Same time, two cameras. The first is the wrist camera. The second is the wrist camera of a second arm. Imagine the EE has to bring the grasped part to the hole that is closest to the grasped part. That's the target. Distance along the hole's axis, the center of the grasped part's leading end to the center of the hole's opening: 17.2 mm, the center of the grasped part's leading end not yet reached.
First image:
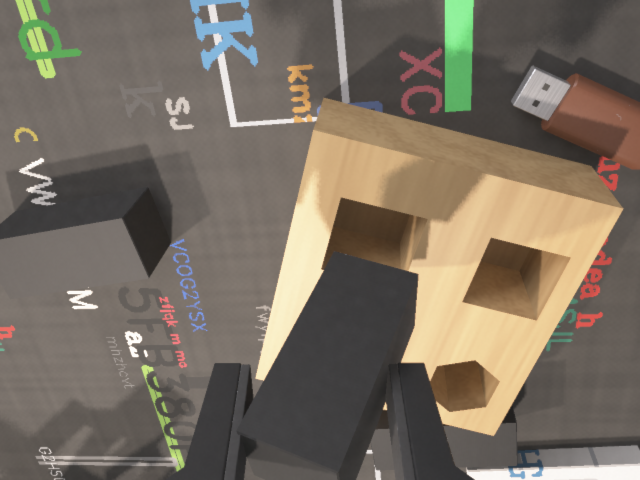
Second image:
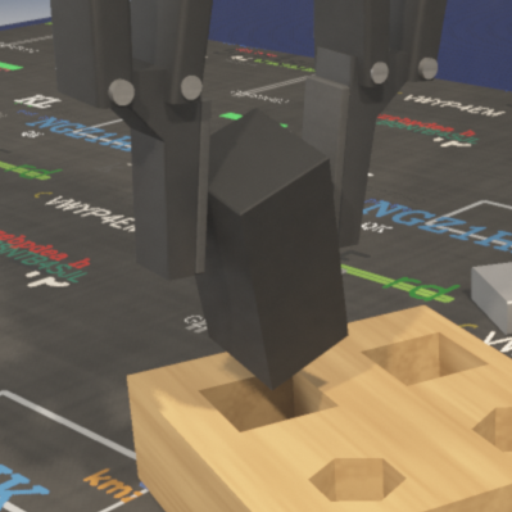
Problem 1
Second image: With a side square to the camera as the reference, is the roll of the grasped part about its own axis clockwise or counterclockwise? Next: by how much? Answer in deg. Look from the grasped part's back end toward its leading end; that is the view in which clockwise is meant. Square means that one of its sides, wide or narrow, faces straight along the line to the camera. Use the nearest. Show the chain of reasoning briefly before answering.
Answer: Across its leading end, its midline runs from [240, 364] to [316, 310]
Square to the camera, that would run from [229, 345] to [327, 328]
So it's rolled about 33° counterclockwise
=> Counterclockwise, 33°
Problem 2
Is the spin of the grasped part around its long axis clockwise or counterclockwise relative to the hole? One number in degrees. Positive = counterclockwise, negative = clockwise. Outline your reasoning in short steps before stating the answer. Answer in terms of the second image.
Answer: Across its leading end, its midline runs from [240, 364] to [316, 310]
Matched to the hole, that would run from [234, 357] to [322, 317]
So it's rolled about 13° counterclockwise
=> 13
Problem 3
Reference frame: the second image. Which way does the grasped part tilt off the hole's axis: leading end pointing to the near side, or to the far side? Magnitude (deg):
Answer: Far side, 25°
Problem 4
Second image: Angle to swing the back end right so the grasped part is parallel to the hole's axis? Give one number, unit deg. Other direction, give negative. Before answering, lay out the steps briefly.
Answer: Leading end at [278, 337]
50 mm back along its center line: [251, 179]
If it were straight, that would be at [266, 131]
The difference has a component of 17.8 px left
At about 4.65 px/mm, that's 17.8 / 4.65 = 3.8 mm
Its back end leans asin(3.8 / 50) = 4° that way, so its leading end points right
=> 4
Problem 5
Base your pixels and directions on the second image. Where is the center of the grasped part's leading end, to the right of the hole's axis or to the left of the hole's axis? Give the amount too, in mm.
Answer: Right, 3.7 mm
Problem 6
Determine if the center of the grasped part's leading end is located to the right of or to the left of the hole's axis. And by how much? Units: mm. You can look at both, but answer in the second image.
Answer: Right, 3.7 mm
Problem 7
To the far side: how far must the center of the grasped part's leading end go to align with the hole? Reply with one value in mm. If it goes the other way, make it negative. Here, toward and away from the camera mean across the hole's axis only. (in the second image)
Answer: 2.3
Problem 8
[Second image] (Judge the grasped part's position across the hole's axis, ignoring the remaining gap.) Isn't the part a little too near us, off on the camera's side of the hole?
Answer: Yes
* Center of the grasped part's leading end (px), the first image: [375, 289]
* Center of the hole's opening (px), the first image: [372, 245]
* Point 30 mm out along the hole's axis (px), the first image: [369, 304]
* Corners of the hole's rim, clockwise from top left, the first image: [340, 197], [427, 219], [401, 289], [320, 269]
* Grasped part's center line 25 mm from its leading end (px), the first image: [342, 361]
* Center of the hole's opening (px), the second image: [267, 398]
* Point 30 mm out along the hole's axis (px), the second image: [260, 284]
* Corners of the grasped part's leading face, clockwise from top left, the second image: [209, 337], [284, 286], [348, 336], [272, 391]
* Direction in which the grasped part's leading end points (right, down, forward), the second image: [0.05, 0.64, 0.76]
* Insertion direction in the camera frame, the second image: [0.02, 0.91, 0.42]
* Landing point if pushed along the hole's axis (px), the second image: [282, 401]
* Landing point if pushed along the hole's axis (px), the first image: [377, 256]
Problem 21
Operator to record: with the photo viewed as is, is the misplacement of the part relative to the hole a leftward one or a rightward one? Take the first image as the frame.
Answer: Rightward
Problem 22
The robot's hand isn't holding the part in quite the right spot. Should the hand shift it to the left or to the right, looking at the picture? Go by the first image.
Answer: It should shift it to the left.
